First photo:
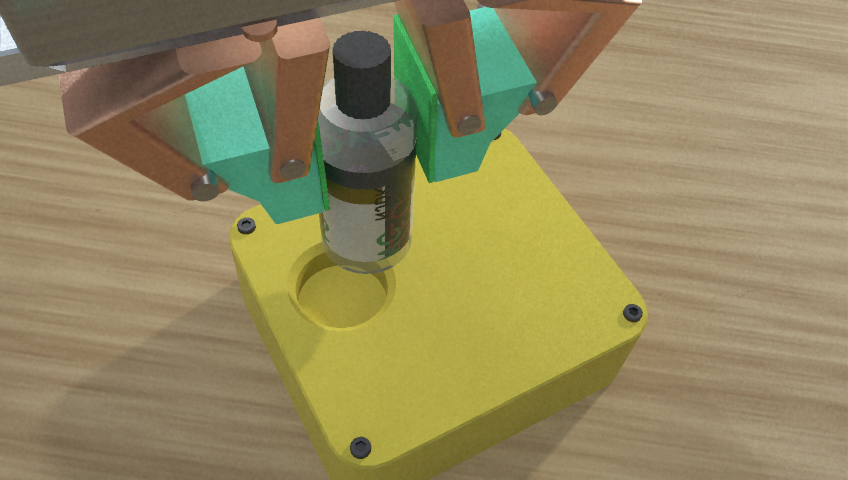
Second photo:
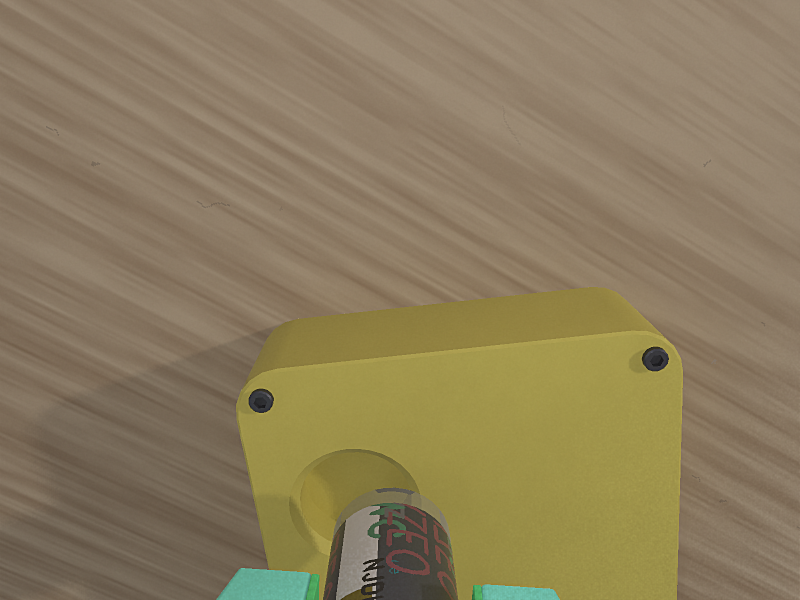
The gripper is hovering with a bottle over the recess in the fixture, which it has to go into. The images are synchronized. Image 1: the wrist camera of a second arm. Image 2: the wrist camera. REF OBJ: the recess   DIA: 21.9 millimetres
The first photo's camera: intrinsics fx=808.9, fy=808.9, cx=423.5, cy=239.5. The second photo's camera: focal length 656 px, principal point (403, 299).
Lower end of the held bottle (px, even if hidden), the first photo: (367, 242)
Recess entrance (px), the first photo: (341, 283)
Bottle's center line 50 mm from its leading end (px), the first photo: (362, 74)
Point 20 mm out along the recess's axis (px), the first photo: (339, 234)
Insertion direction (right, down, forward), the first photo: [-0.06, 0.57, 0.82]
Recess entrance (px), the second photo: (355, 506)
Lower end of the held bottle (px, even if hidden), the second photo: (391, 532)
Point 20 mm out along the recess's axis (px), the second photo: (348, 581)
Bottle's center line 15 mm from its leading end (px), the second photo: (390, 591)
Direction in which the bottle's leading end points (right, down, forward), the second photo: [-0.01, -0.27, 0.96]
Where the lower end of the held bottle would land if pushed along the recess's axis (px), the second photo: (392, 496)
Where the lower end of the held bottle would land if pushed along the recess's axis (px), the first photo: (366, 267)

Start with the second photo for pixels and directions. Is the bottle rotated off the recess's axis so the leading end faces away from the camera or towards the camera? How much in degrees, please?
Away, 2.8°

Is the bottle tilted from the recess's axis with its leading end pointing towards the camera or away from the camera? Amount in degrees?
Away, 2.8°

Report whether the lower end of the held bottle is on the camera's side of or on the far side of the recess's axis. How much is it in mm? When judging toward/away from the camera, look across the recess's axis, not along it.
Camera's side, 3 mm

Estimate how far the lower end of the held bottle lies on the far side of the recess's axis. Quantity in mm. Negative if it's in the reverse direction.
-3

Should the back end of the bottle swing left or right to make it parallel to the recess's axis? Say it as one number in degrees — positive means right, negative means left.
0.4
